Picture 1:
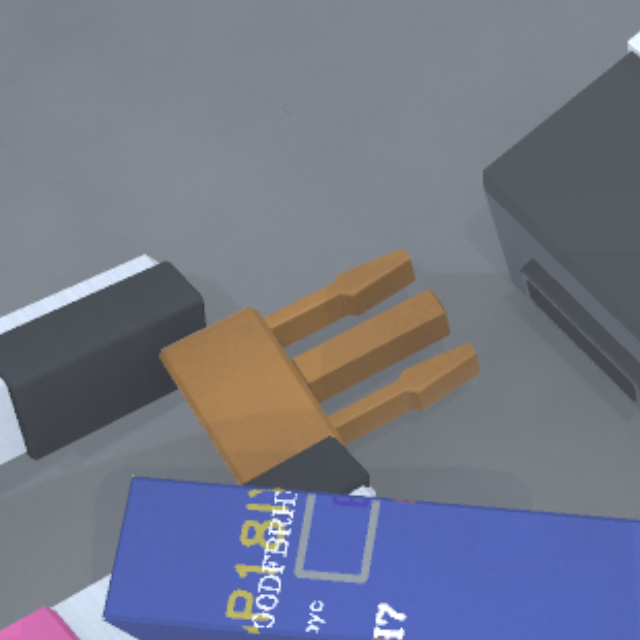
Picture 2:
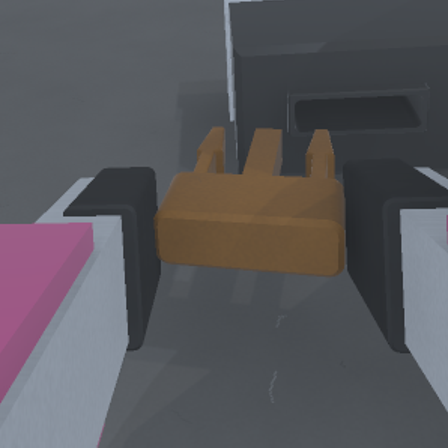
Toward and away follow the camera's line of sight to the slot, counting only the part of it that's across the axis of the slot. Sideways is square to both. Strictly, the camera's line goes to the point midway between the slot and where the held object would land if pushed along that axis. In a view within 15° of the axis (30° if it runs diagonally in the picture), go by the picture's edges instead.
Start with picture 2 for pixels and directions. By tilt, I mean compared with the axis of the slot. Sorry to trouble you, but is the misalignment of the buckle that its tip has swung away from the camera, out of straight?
Yes

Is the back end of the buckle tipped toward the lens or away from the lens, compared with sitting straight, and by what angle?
Toward the lens, 9°

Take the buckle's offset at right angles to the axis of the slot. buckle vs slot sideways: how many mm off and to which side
21 mm, left

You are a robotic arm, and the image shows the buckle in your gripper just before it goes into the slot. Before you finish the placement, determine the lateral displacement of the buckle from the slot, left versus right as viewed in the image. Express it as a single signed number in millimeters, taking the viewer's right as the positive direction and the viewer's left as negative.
-21 mm

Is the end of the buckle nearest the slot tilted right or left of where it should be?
right

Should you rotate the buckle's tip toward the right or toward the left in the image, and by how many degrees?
Toward the left, 7°

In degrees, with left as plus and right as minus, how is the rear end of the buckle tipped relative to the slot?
+7°
